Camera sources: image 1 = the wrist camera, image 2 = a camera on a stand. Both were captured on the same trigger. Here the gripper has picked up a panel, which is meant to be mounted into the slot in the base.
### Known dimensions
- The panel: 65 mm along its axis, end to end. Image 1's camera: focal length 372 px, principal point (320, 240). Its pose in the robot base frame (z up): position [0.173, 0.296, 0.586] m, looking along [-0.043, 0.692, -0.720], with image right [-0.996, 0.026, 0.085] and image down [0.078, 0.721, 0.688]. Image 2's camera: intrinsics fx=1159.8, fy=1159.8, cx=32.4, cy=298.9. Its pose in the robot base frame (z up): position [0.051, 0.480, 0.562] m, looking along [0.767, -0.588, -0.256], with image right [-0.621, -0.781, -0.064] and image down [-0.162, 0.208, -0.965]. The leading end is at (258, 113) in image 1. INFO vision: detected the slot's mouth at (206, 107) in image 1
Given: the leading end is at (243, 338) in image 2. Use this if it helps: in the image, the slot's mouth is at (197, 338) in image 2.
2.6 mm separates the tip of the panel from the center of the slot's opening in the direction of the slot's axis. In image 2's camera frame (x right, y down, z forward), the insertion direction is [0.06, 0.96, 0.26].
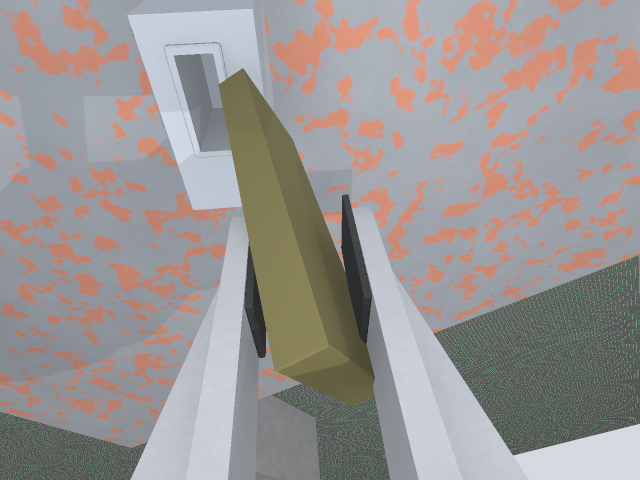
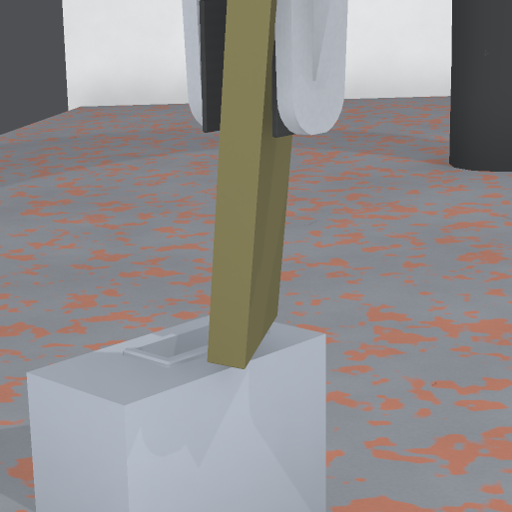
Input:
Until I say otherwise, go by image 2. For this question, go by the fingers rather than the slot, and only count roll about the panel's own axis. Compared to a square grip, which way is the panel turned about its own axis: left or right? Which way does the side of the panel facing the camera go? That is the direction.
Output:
Right
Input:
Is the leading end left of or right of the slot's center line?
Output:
Right
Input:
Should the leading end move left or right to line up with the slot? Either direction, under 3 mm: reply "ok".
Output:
Left
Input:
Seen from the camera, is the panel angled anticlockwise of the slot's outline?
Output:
Yes
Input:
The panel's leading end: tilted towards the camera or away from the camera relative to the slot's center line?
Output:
Away
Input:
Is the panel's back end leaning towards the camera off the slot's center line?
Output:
Yes
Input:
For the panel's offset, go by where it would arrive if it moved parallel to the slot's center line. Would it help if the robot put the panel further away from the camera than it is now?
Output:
Yes
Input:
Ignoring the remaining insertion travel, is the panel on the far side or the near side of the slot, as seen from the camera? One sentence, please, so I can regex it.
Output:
It is on the near side.
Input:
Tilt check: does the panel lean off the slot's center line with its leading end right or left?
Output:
Left
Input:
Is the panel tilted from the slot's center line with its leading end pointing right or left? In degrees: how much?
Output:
Left, 4.2°
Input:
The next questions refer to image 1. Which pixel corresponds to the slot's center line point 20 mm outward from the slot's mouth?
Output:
(192, 150)
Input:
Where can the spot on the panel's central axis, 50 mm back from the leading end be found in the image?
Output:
(311, 283)
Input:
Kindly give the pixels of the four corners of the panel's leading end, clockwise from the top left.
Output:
(218, 84), (242, 67), (292, 138), (271, 152)
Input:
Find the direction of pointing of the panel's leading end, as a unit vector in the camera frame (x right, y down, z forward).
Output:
[-0.26, -0.72, 0.64]
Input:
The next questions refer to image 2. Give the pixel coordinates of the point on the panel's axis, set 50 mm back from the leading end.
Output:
(263, 52)
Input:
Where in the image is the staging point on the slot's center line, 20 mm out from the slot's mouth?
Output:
(194, 230)
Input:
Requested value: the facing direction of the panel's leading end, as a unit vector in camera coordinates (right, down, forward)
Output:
[0.02, 0.90, 0.44]
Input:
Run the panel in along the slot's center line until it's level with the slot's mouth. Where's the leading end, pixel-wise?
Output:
(243, 353)
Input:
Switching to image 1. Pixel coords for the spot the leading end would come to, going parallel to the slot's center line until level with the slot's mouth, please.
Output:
(258, 109)
